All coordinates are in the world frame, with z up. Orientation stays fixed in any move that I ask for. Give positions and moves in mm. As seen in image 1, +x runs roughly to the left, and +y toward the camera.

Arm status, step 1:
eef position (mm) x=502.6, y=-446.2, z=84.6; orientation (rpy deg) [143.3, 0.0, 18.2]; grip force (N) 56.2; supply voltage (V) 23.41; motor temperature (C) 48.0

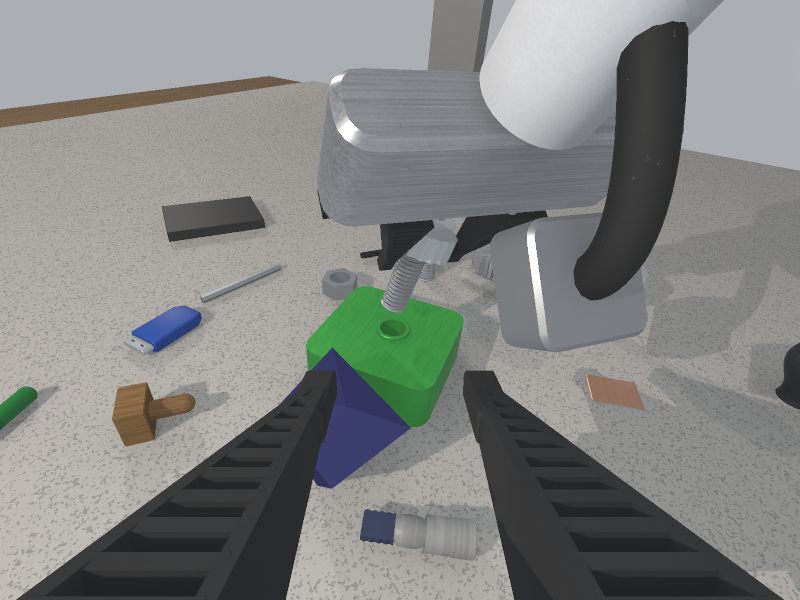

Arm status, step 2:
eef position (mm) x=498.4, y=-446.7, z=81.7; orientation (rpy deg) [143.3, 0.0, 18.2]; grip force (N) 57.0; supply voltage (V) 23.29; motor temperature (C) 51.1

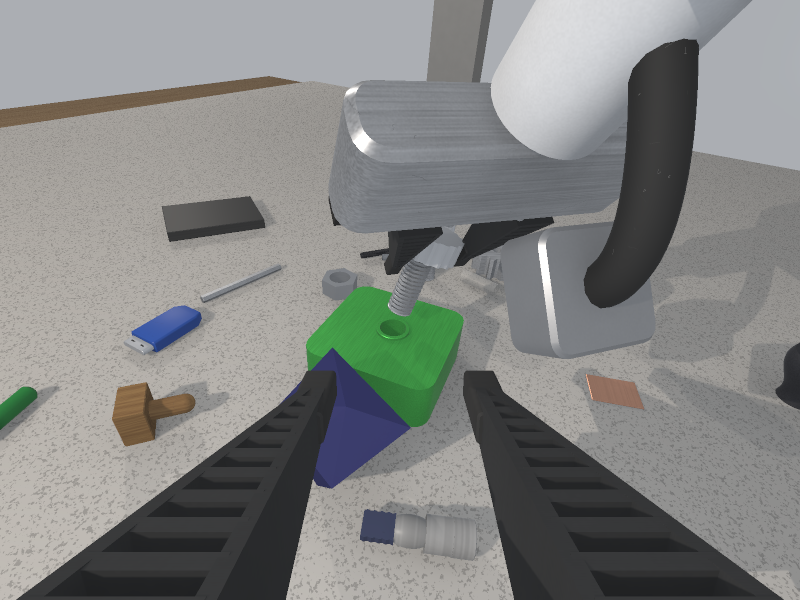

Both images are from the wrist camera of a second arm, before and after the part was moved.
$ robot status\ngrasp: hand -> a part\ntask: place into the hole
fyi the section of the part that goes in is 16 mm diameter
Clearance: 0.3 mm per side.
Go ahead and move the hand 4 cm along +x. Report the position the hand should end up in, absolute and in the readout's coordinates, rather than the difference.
x=538.4, y=-446.7, z=81.7

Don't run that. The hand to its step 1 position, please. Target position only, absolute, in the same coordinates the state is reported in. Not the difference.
x=502.6, y=-446.2, z=84.6
